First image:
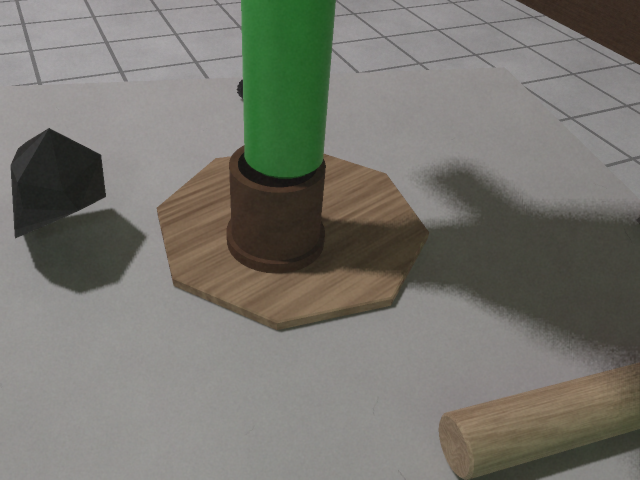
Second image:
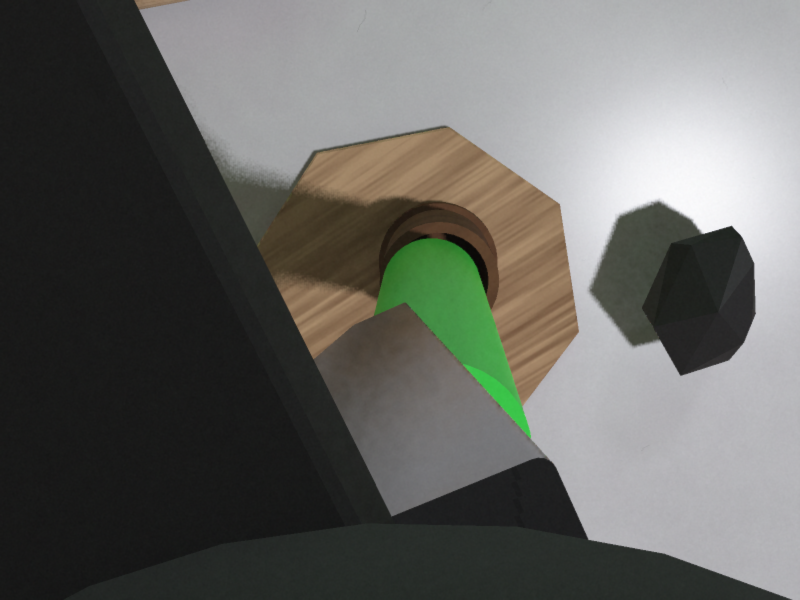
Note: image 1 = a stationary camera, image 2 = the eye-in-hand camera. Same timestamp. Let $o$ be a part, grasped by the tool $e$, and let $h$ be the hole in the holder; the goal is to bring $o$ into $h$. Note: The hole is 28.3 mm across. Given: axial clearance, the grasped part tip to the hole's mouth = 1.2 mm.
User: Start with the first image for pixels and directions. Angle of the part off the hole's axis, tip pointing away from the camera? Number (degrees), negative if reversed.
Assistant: 0
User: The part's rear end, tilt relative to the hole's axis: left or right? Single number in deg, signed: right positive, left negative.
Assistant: 0
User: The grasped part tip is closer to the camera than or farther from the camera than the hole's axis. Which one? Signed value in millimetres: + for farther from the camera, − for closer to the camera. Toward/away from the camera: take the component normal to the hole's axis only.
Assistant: 1
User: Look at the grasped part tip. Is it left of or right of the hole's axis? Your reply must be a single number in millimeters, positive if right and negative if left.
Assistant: 2
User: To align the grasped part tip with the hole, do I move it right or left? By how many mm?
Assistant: left, 2 mm
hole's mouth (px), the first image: (277, 164)
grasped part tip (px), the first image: (283, 159)
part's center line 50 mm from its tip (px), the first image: (288, 18)
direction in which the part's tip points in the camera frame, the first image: [-0.06, 0.75, 0.66]
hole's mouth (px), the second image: (439, 281)
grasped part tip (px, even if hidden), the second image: (431, 285)
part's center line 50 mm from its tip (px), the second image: (432, 330)
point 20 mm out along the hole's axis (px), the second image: (440, 296)
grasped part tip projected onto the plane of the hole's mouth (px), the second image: (431, 284)
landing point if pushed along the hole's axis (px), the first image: (283, 162)
